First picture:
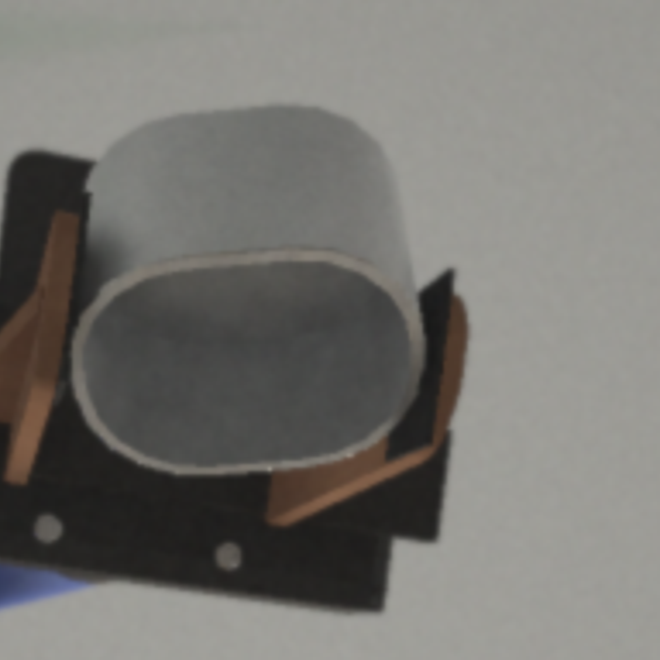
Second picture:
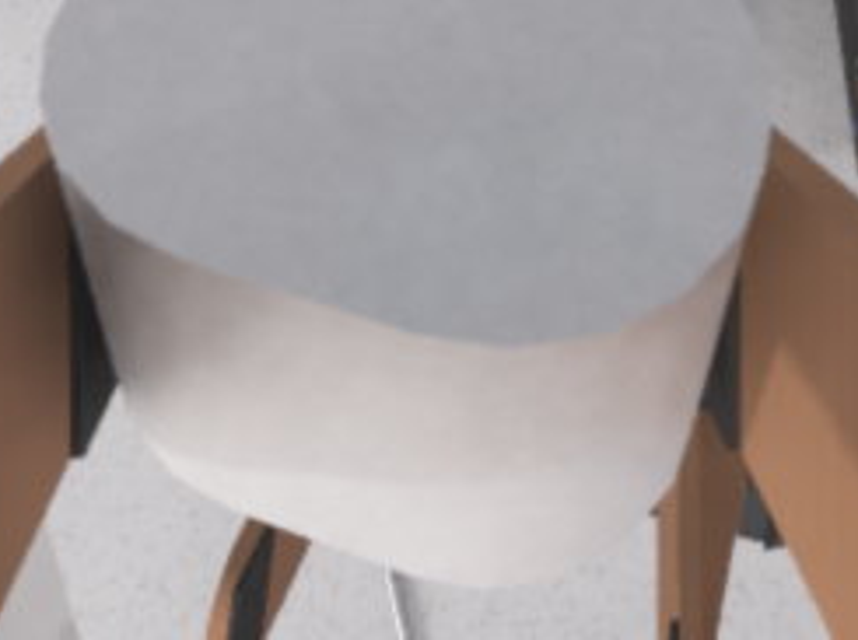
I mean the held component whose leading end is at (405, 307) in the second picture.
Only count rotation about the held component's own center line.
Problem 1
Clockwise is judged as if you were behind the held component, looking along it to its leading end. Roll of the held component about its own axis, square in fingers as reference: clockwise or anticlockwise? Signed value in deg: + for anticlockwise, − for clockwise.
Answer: -19
